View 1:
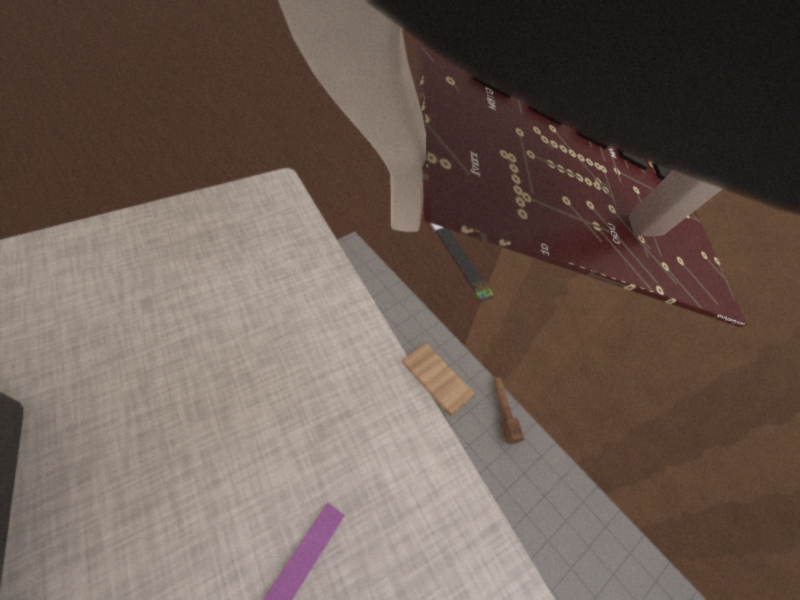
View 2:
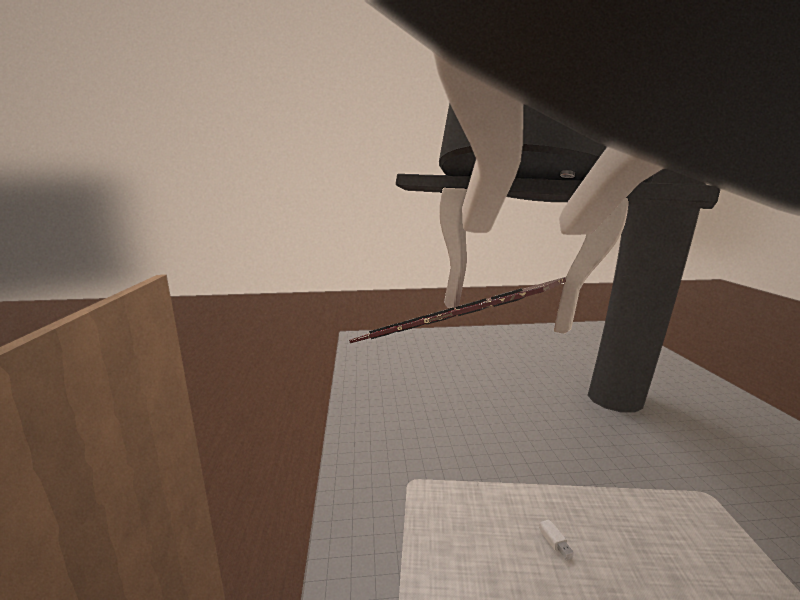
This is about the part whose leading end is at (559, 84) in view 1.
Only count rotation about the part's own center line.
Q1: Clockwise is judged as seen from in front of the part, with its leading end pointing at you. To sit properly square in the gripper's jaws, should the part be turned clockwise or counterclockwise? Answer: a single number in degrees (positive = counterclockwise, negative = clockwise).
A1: -26

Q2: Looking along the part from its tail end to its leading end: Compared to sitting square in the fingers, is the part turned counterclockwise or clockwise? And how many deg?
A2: clockwise, 26°

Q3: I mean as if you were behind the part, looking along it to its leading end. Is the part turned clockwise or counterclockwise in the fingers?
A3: clockwise

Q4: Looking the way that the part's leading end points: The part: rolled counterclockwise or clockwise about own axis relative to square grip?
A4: clockwise

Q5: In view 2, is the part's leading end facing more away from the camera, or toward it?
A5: toward
